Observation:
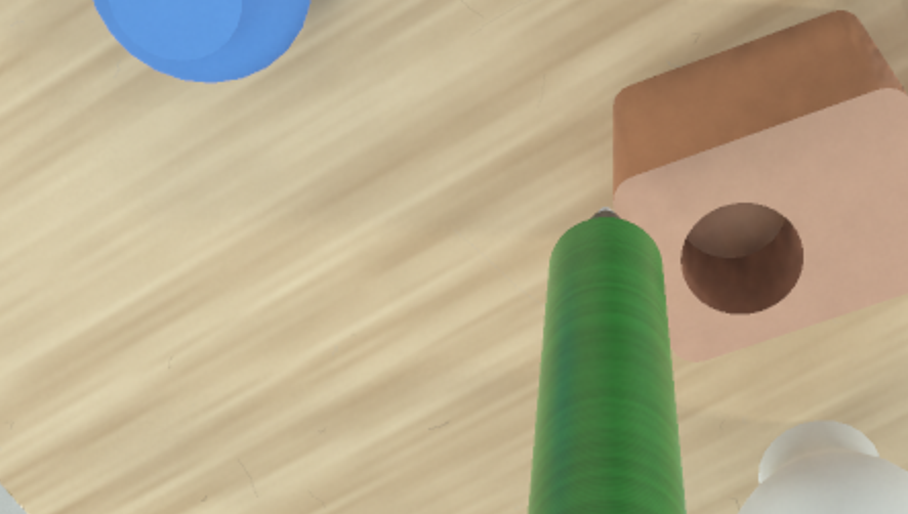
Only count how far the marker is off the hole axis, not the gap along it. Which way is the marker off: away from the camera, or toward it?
toward

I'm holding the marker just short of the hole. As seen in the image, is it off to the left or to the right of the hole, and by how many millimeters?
To the left, 20.3 mm
